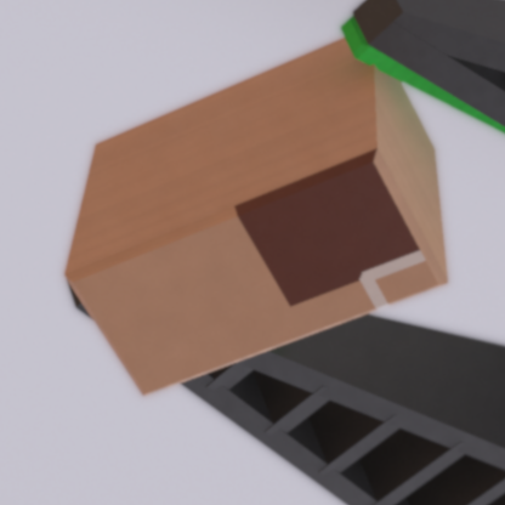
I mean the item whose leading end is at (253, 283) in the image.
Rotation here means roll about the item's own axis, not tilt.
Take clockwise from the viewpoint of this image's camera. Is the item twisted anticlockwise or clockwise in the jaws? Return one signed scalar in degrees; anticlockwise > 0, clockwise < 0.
-20
